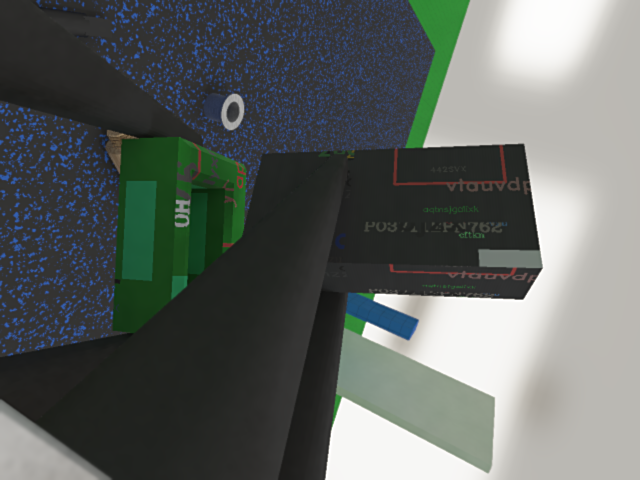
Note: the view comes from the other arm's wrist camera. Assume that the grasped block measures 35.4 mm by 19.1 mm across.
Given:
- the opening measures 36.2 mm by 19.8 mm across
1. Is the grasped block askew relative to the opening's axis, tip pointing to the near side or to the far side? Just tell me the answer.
Near side
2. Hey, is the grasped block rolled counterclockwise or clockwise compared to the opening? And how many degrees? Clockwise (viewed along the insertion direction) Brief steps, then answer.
Across its tip, its midline runs from (248, 275) to (271, 173)
Matched to the opening, that would run from (259, 280) to (262, 161)
So it's rolled about 28° clockwise
Answer: Clockwise, 28°
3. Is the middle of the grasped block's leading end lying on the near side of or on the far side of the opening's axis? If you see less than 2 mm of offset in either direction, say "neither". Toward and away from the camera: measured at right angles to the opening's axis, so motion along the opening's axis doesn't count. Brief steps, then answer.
Tip at (260, 220), opening at (212, 244)
Gap along the axis ≈ 13.5 mm
Pushed straight in, it lands at (220, 219)
Its miss has a component of 7.2 px to the far side
Scale that way ≈ 1.72 px/mm
Offset = 7.2 / 1.72 = 4.2 mm
Answer: Far side
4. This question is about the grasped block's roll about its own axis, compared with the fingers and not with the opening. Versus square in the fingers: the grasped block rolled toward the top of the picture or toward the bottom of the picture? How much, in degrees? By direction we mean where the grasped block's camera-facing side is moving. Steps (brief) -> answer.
Across its tip, its midline runs from (248, 275) to (271, 173)
Square in the fingers, that would run from (242, 265) to (275, 185)
So it's rolled about 17° toward the bottom of the picture
Answer: Down, 17°
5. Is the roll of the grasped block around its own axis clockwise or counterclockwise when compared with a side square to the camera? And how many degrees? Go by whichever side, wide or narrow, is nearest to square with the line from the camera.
Clockwise, 32°
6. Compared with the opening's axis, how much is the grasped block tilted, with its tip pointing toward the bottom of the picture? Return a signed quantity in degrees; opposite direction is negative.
1
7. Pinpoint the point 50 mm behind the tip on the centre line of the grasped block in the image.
(435, 221)
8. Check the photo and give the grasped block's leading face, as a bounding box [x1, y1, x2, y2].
[235, 153, 279, 288]
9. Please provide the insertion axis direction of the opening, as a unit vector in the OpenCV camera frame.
[-0.96, -0.03, 0.27]
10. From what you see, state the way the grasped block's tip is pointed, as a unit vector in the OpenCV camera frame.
[-0.97, -0.01, 0.23]
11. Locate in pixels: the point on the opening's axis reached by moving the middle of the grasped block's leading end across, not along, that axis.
(253, 246)
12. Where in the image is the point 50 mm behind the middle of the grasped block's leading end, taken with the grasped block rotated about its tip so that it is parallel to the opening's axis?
(435, 225)
